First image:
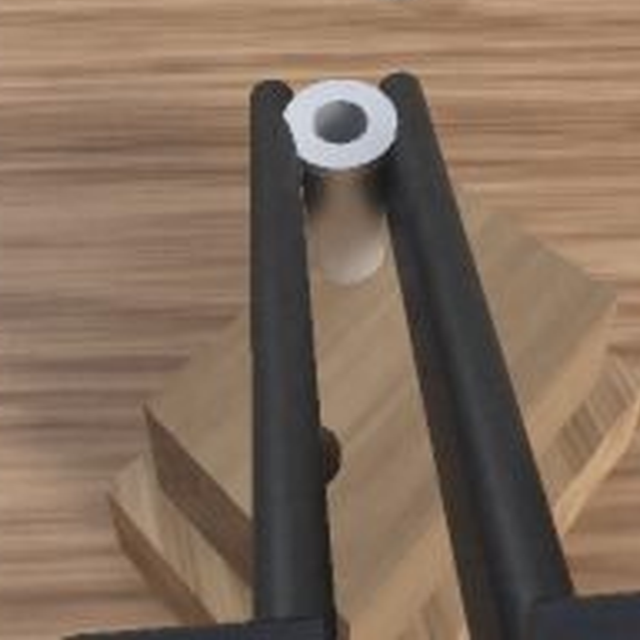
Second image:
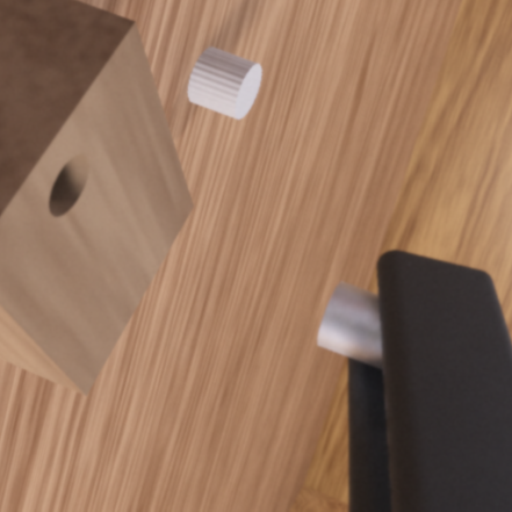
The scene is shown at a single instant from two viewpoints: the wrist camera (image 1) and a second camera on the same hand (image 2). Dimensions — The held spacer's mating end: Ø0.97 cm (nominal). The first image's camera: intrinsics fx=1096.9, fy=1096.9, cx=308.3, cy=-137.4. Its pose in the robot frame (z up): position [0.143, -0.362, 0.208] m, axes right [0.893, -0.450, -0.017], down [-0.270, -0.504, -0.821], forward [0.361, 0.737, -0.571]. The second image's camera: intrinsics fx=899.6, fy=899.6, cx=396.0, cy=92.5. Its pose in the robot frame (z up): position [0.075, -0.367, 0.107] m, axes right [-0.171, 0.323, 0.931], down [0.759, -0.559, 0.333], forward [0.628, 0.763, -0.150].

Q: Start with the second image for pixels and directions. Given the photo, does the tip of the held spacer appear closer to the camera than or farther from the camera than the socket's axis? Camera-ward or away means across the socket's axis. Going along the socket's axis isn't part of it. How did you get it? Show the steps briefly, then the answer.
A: The second image: leading end at x=330, y=313, socket at x=69, y=185
The first image: leading end at x=346, y=248, socket at x=308, y=455
Let g be the gap along the axis, d the offset away from the second image's camera, and s the offset downward in the second image
s ≈ 3.1 mm
In the second image it looks 41.0 mm out along the axis: 0.91 g + 0.42 d - 0.01 s = 41.0
In the first image it looks 22.7 mm out along the axis: 0.45 g + 0.78 d - 0.43 s = 22.7
Solving: g = 42.1 mm, d = 6.5 mm
Answer: farther

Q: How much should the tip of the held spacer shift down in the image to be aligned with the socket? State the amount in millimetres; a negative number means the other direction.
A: -3.1
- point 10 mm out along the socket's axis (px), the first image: x=306, y=419
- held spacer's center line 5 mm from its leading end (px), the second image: x=361, y=324
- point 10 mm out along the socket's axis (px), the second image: x=129, y=209
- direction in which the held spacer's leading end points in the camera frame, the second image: [-0.94, -0.30, 0.16]
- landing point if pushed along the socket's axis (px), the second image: x=77, y=211
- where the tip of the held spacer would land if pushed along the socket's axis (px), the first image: x=345, y=425

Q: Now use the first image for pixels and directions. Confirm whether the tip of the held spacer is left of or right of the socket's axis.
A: right

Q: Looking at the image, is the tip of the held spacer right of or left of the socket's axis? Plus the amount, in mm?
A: right, 5.6 mm
